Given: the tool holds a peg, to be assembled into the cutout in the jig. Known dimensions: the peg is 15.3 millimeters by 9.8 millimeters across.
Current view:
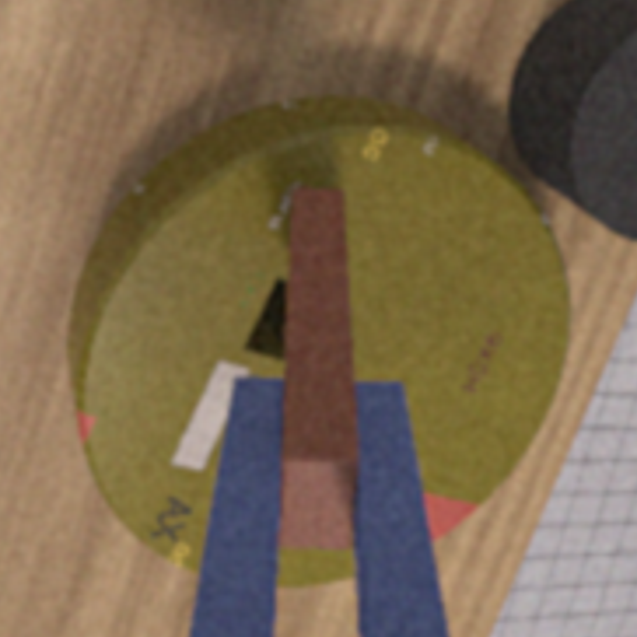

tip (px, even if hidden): (316, 222)
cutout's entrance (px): (283, 320)
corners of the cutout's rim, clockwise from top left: (276, 276), (325, 292), (290, 363), (242, 350)
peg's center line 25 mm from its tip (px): (316, 292)
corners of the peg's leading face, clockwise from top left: (295, 188), (341, 190), (336, 256), (291, 254)
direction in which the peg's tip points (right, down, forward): [-0.05, -0.42, 0.91]
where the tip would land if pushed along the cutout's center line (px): (312, 218)
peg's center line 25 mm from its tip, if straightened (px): (358, 277)

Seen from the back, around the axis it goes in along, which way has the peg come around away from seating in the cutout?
Counterclockwise

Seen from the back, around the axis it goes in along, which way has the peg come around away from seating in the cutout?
Counterclockwise

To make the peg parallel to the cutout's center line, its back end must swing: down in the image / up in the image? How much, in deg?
5 degrees up

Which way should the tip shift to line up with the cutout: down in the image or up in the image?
down

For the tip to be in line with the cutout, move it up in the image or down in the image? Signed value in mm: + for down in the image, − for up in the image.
+21.2

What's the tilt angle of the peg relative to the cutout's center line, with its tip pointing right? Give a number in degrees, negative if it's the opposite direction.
+17

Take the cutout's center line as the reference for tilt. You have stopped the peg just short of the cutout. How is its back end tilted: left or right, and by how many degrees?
Left, 17°
